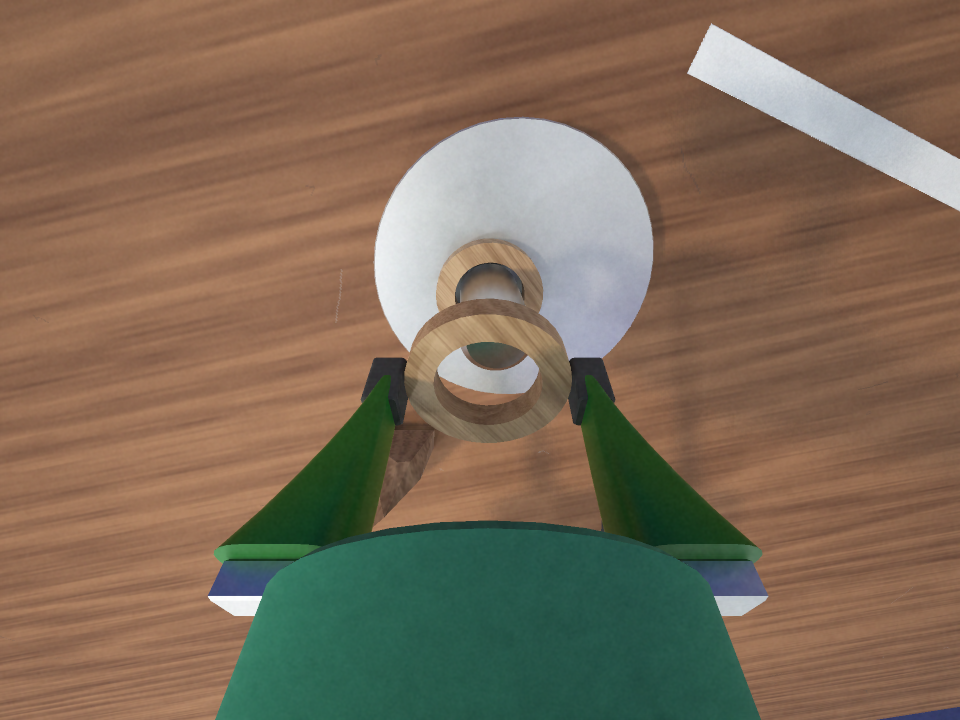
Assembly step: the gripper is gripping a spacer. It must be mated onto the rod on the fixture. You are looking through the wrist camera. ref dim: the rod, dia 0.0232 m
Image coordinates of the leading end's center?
[488, 367]

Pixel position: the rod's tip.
[497, 341]

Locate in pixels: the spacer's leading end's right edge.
[566, 360]

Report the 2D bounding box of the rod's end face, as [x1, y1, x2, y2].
[465, 311, 529, 368]

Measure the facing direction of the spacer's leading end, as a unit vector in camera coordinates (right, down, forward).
[0.00, -0.58, 0.81]

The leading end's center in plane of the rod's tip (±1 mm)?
no

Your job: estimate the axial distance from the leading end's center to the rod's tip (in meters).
0.0153 m

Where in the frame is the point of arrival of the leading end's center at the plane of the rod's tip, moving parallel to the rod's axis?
[485, 341]

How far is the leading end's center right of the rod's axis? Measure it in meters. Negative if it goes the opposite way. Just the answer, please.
-0.0038

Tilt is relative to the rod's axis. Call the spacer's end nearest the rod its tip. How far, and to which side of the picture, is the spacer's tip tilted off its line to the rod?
4.2° to the right

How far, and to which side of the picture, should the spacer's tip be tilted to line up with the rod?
4.2° to the left

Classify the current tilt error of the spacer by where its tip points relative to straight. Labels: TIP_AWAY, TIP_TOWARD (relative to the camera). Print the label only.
TIP_TOWARD

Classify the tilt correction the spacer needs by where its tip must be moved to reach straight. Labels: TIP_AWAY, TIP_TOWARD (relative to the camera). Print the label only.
TIP_AWAY

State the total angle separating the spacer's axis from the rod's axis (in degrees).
8.0 degrees

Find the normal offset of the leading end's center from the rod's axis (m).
0.0038 m
